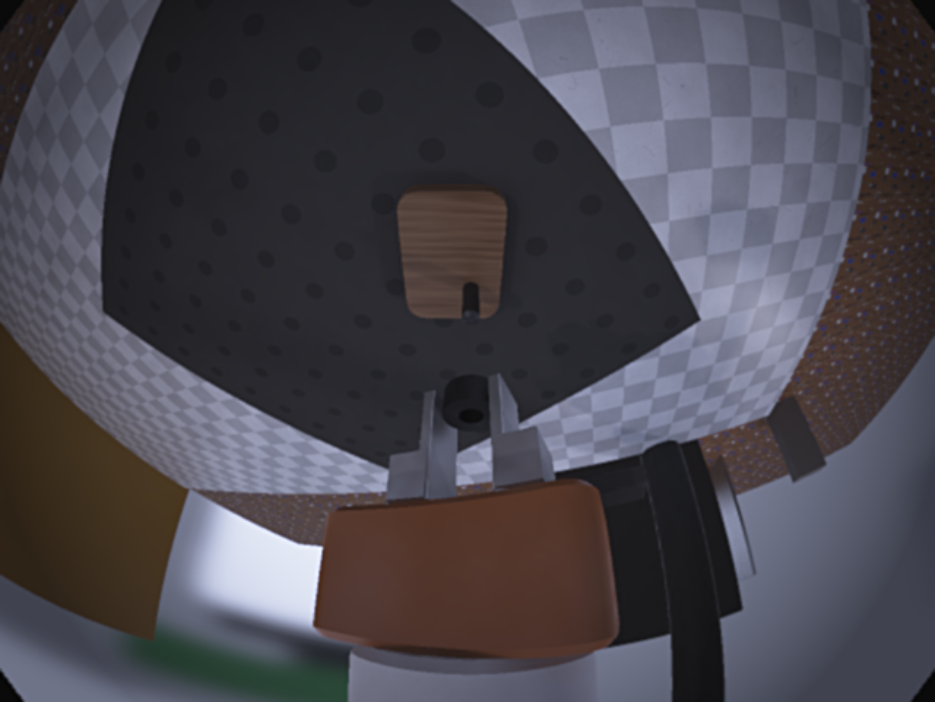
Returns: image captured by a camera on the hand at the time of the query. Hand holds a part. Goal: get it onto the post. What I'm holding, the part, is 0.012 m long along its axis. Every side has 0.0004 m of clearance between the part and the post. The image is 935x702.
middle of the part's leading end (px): (471, 392)
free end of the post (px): (470, 320)
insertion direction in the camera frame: [0.01, -0.72, 0.69]
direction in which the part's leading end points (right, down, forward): [0.02, -0.70, 0.72]
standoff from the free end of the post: 43.0 mm
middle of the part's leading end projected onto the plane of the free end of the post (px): (471, 321)
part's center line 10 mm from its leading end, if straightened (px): (471, 412)
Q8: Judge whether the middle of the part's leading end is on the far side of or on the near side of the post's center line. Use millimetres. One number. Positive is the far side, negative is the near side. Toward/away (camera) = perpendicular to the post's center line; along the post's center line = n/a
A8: +0.6
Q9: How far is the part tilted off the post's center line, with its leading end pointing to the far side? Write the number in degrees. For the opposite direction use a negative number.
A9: +2
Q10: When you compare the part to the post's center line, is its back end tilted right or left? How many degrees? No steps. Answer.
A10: 1° left
